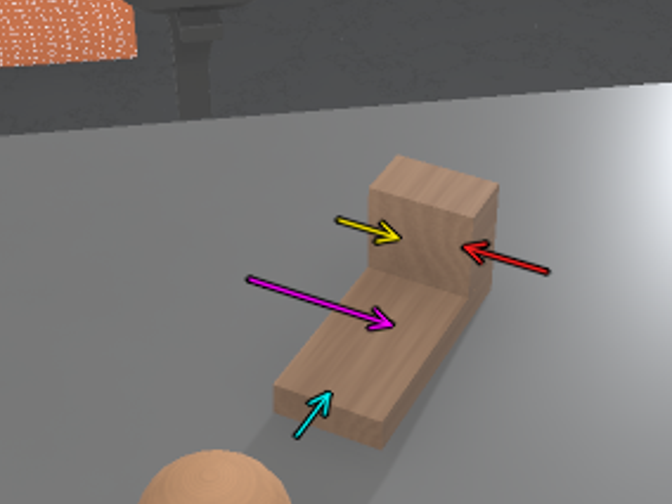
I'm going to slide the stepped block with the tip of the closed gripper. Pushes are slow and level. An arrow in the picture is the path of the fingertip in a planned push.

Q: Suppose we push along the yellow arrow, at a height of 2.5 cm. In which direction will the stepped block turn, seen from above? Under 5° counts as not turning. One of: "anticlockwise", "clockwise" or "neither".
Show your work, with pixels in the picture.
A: The push goes from (338, 220) to (397, 237).
In the picture, it goes mostly right.
The center of mass is at (407, 288). Projected to the push's height, it's at (407, 280).
The push's line passes above the center of mass.
Pushing right, above the center of mass, turns it clockwise.
Answer: clockwise
